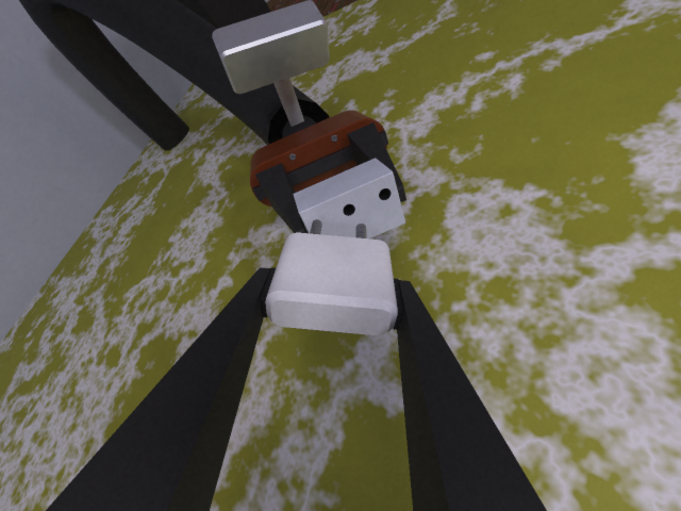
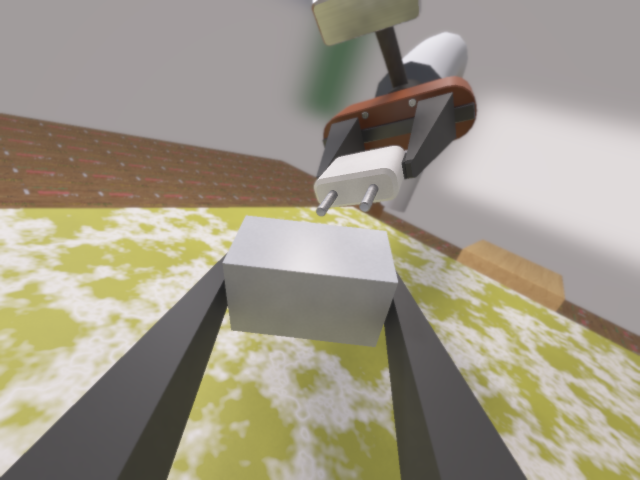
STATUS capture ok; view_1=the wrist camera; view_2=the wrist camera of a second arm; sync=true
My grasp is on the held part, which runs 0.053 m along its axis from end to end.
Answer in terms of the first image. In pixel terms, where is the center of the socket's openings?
(366, 202)
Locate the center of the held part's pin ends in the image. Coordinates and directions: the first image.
(339, 225)
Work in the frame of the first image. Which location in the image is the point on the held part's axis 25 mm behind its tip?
(335, 260)
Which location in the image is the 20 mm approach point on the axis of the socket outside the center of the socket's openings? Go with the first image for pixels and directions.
(380, 219)
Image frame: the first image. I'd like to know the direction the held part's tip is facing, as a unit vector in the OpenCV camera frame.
[0.07, -0.59, 0.81]
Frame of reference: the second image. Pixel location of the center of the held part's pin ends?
(341, 210)
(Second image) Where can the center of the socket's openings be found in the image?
(291, 241)
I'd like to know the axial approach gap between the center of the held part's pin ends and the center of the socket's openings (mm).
18
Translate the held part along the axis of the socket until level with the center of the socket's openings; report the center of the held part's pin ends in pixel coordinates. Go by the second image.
(341, 236)
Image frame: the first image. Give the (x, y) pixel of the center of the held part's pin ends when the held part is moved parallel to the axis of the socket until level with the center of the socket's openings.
(330, 208)
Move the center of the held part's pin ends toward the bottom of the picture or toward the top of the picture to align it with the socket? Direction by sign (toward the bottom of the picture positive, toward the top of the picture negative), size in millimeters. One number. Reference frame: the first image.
-2
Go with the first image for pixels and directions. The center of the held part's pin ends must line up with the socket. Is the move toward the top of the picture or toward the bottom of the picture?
up
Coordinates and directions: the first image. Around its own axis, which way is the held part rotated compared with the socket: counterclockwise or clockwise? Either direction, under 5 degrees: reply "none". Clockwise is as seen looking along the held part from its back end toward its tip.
clockwise
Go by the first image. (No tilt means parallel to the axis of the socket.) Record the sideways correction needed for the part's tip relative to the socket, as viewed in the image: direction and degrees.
Left, 16°
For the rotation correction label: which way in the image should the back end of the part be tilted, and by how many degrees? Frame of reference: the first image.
Right, 16°
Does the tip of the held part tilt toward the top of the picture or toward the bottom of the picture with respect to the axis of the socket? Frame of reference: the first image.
up
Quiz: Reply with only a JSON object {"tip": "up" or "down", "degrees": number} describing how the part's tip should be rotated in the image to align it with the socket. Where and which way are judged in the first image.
{"tip": "down", "degrees": 5}
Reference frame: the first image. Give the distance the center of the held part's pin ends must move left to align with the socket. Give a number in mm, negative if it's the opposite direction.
-18
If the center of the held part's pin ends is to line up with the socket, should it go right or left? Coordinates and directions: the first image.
right
